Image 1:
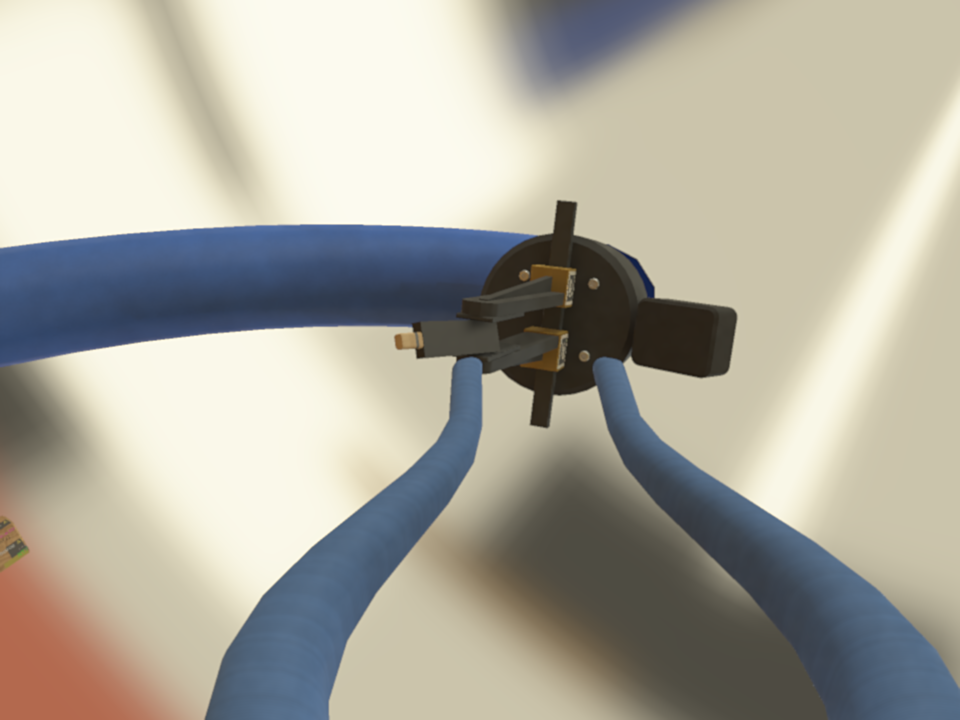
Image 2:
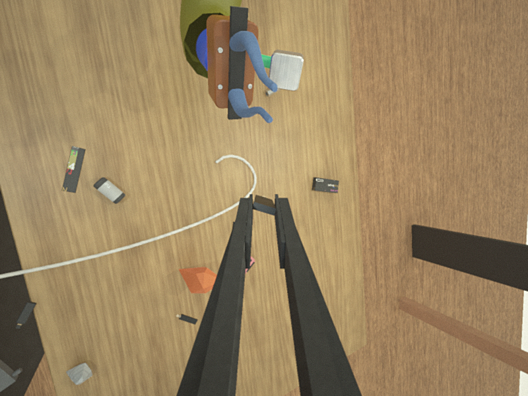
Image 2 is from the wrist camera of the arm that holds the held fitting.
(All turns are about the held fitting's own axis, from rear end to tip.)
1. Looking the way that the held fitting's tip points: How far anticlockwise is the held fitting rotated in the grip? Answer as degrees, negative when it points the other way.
-17
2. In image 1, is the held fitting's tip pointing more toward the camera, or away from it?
toward
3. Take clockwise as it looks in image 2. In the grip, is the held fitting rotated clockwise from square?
yes
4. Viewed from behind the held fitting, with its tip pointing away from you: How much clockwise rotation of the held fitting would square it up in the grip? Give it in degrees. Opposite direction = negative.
-17
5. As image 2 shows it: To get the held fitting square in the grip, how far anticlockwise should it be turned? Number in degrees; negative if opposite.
+17
